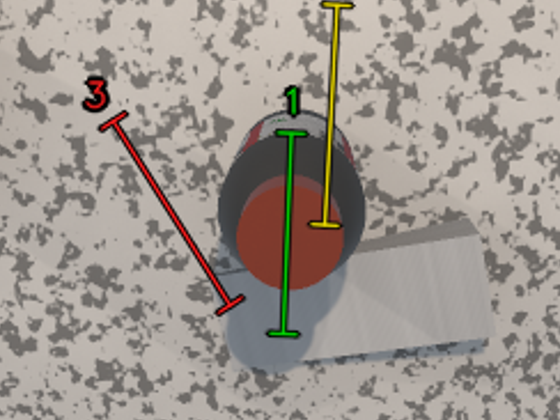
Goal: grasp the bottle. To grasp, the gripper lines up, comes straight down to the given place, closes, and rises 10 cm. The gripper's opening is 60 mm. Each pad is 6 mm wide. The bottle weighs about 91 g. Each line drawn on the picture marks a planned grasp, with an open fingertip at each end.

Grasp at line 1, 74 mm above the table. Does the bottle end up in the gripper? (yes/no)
yes
